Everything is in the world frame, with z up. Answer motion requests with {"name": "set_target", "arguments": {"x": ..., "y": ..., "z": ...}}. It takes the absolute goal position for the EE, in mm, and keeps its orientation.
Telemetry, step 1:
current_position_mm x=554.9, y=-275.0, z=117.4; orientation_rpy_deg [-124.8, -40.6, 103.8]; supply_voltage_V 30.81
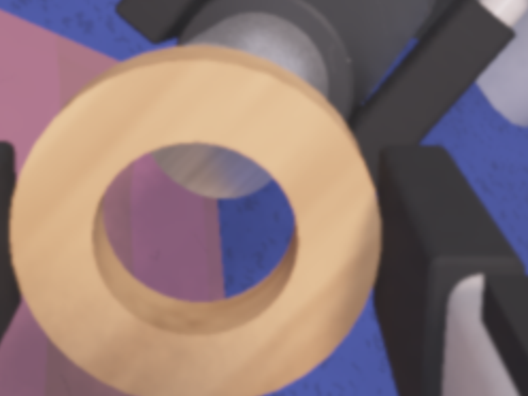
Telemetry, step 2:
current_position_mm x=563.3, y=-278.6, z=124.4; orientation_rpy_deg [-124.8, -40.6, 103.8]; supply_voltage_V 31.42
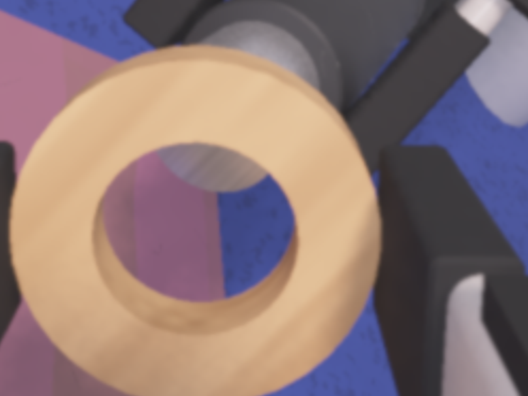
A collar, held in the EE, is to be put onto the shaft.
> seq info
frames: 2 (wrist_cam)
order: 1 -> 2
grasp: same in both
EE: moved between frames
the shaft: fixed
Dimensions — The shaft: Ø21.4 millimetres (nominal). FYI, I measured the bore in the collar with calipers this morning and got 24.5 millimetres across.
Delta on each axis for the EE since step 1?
x=8.4, y=-3.6, z=7.0

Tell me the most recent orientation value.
[-124.8, -40.6, 103.8]
